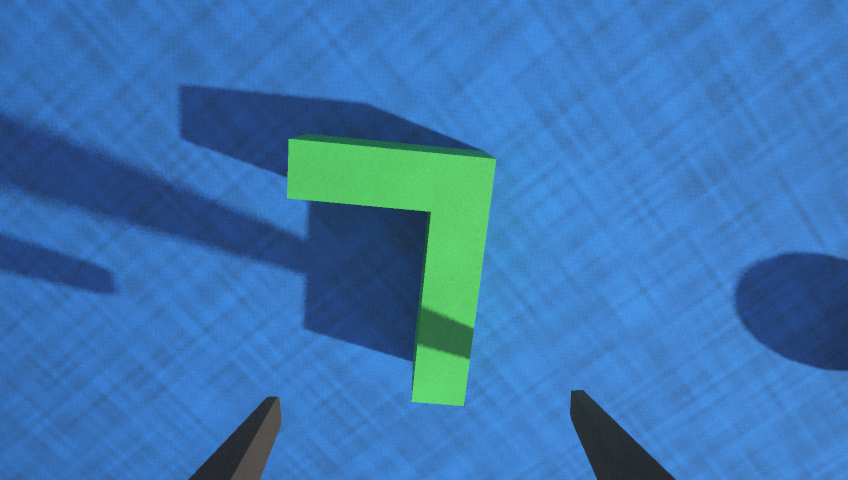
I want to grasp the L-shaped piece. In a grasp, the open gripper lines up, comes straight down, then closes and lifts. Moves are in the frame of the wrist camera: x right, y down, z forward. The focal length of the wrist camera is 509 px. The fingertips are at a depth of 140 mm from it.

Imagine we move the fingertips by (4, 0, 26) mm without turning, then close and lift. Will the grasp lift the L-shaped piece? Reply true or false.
true

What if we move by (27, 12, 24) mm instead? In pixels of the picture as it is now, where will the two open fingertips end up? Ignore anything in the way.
(385, 422) and (632, 416)

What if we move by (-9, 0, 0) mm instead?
(247, 408) and (538, 402)
